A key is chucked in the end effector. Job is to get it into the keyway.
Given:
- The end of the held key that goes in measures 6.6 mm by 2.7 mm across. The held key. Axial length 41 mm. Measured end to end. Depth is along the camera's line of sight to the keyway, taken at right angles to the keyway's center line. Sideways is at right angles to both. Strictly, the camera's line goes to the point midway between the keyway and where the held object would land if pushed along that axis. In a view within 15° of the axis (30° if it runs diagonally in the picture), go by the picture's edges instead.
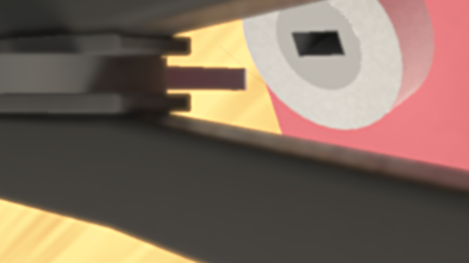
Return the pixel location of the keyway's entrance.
(318, 43)

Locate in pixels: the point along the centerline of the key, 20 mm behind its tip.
(118, 77)

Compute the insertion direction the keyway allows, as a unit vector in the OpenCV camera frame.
[0.72, -0.42, 0.56]

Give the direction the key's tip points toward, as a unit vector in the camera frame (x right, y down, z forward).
[0.77, 0.02, 0.63]

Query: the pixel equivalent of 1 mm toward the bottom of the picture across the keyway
8.2

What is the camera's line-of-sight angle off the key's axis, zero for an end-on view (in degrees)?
41

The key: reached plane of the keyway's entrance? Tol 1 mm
No

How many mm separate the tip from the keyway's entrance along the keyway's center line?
12 mm

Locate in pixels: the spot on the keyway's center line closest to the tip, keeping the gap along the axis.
(257, 84)

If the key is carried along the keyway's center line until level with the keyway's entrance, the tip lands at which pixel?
(301, 39)

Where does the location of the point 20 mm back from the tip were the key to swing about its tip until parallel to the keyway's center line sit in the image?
(127, 155)

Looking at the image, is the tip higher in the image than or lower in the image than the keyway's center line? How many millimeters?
2 mm higher

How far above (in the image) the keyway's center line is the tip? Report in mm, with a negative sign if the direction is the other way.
2

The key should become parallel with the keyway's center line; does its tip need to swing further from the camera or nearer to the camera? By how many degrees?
13° nearer

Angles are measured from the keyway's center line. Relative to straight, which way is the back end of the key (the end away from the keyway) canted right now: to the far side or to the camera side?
Camera side

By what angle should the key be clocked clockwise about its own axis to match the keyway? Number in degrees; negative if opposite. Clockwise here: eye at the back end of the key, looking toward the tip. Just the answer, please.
0

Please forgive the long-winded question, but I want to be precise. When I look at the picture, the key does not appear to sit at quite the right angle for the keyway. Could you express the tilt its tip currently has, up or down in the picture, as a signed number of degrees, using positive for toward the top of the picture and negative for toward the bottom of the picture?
-22°

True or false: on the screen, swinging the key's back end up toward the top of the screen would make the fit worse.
True
